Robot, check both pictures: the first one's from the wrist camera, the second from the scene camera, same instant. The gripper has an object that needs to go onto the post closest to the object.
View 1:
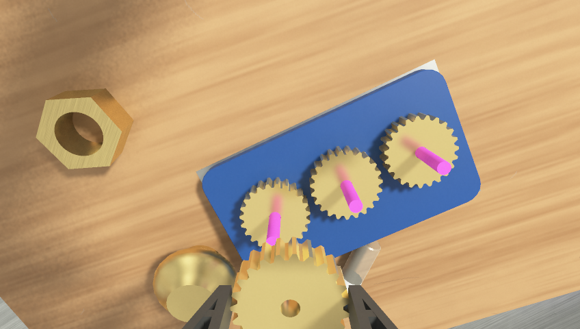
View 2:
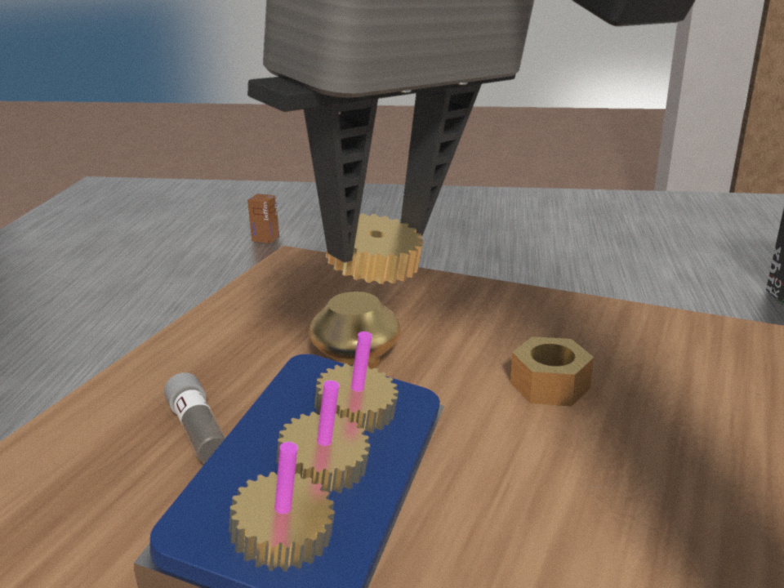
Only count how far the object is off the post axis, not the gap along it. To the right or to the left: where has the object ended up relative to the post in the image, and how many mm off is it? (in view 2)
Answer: To the left, 2 mm
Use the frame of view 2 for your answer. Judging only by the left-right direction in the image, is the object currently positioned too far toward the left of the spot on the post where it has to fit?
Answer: Yes
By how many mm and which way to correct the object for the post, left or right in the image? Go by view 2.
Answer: 2 mm right
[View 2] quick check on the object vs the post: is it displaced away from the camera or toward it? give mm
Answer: toward the camera, 10 mm
